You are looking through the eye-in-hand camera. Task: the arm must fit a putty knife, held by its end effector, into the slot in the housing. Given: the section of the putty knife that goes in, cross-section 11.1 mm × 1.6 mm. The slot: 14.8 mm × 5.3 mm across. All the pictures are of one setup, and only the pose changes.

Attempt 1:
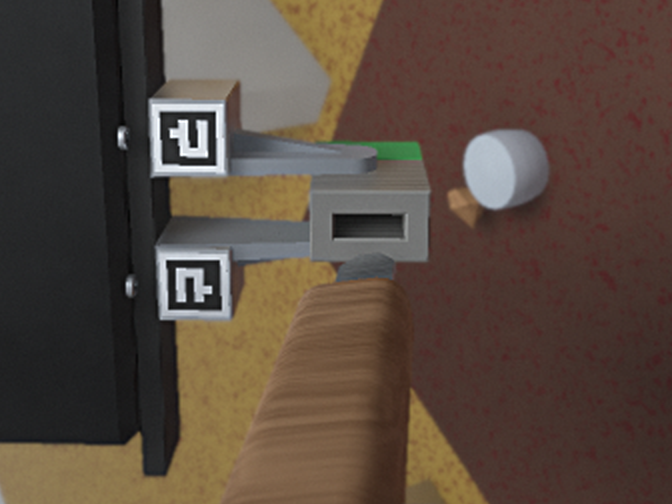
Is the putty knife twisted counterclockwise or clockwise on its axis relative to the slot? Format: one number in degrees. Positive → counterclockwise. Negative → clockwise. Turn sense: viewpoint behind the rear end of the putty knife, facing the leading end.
9
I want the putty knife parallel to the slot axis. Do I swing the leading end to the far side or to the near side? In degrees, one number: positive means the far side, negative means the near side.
-6
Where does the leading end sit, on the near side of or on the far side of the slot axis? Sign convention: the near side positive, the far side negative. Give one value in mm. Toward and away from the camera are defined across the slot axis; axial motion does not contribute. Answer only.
-5.5
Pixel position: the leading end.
[369, 255]
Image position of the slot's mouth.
[369, 227]
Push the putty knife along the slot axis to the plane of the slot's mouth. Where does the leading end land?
[369, 252]

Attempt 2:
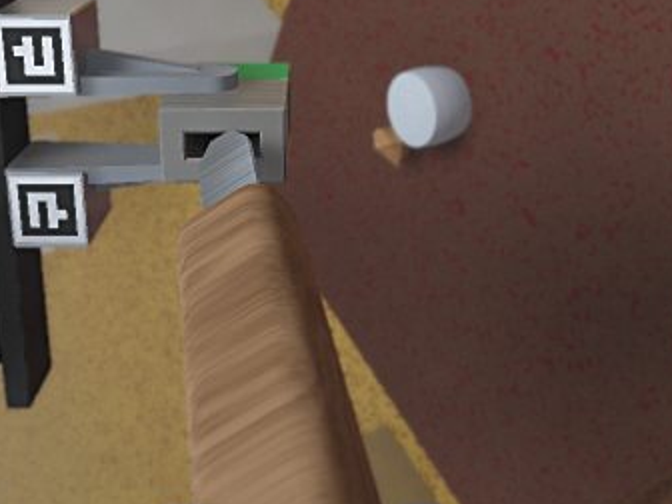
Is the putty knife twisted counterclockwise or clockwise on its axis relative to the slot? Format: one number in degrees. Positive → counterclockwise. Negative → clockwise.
31
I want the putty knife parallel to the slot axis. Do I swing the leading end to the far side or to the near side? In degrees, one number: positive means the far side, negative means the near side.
4
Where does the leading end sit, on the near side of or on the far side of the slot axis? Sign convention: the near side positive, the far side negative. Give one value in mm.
2.2
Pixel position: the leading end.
[221, 137]
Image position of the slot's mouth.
[222, 146]
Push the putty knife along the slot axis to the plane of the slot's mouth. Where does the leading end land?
[222, 135]
